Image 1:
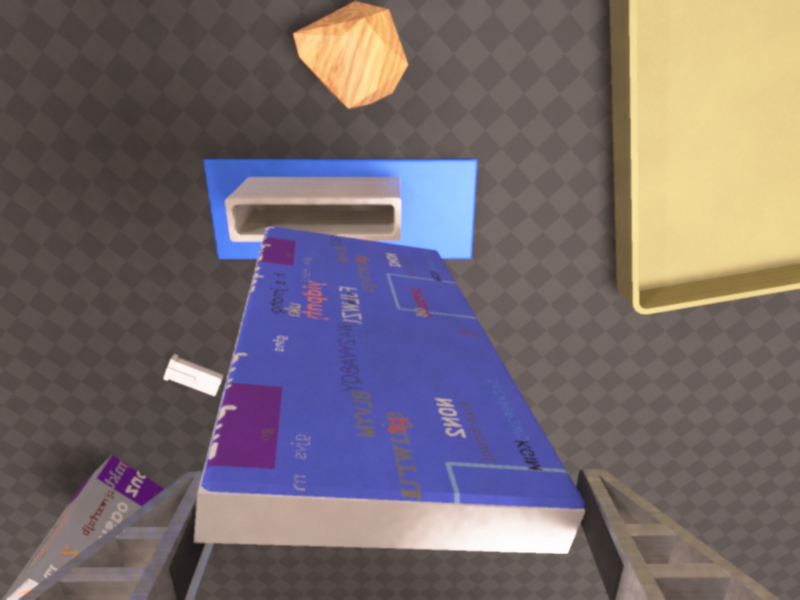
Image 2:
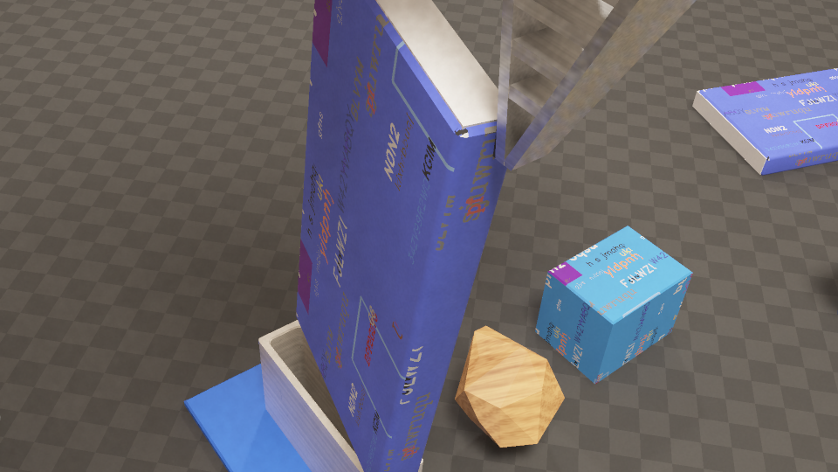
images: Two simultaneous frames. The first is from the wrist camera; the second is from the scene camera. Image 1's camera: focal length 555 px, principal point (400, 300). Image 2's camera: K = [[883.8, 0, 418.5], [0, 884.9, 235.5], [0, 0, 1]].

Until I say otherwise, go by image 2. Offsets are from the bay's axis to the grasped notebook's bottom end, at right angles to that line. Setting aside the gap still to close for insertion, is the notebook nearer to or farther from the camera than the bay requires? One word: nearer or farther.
nearer

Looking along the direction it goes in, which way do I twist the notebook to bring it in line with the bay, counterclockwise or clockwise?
Twist it 11° counterclockwise.

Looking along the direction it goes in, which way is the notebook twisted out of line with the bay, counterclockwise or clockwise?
It's twisted 11° clockwise out of line.

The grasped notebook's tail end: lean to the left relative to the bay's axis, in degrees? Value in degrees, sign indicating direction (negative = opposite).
-4

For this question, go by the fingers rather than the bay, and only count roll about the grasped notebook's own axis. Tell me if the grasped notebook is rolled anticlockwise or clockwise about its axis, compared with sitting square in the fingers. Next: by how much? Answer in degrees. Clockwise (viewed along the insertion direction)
Clockwise, 11°

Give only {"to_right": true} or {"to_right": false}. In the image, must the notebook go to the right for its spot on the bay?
{"to_right": false}

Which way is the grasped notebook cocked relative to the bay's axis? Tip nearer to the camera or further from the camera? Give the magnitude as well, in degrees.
Further, 6°

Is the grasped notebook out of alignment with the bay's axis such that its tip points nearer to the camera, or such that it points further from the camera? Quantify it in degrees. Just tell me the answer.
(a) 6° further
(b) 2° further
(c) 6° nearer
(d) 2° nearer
a

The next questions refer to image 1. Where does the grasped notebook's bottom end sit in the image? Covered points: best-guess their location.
(352, 252)

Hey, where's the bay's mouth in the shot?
(314, 220)

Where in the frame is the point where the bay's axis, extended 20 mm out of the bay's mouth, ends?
(306, 237)

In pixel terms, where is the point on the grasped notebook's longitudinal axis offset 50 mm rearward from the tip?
(364, 317)

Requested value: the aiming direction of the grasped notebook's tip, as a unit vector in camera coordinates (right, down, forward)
[-0.14, -0.42, 0.90]

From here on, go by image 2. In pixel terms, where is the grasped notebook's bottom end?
(351, 395)

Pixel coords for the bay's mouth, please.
(336, 396)

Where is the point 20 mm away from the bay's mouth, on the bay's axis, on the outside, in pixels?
(335, 351)

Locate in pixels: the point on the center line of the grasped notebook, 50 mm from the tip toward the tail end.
(369, 275)

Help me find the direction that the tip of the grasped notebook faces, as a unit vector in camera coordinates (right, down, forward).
[-0.14, 0.66, 0.74]

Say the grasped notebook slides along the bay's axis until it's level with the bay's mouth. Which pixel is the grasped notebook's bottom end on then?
(351, 441)

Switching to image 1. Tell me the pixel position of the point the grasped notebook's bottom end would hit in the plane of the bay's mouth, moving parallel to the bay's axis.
(356, 232)
